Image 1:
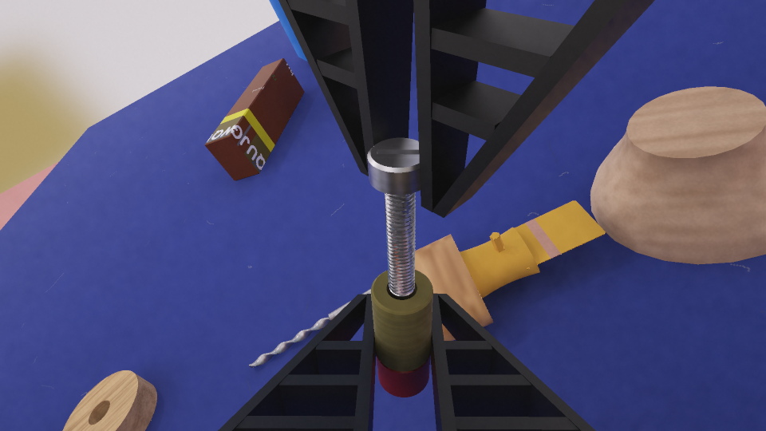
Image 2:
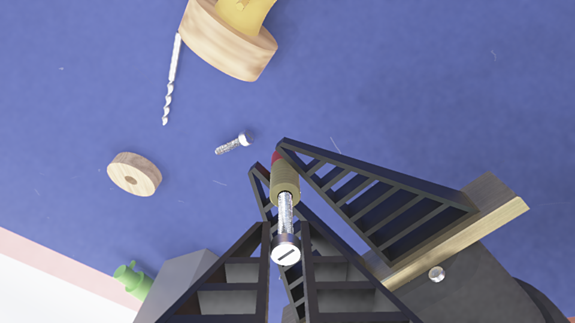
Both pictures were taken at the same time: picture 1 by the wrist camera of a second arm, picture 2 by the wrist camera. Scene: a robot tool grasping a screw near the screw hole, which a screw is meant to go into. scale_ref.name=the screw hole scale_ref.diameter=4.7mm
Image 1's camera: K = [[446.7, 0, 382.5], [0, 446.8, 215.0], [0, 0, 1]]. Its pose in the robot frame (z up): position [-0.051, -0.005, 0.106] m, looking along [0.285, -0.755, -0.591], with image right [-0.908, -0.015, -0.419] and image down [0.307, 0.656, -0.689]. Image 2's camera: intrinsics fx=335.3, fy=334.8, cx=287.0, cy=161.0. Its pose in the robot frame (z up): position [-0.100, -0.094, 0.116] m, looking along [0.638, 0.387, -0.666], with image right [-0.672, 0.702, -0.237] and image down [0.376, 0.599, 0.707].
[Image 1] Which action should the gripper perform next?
It's lined up and straight, so guide it straight in.
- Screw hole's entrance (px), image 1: [401, 288]
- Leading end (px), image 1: [401, 287]
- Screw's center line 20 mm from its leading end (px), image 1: [399, 178]
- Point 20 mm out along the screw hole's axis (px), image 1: [399, 179]
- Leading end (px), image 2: [285, 196]
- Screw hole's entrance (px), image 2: [285, 196]
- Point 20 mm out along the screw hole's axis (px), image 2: [285, 243]
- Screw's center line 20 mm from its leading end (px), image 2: [285, 243]
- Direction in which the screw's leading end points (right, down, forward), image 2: [-0.02, -0.49, 0.87]
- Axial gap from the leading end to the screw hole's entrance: 0.2 mm
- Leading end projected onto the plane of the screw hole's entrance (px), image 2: [285, 196]
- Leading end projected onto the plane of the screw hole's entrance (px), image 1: [401, 288]
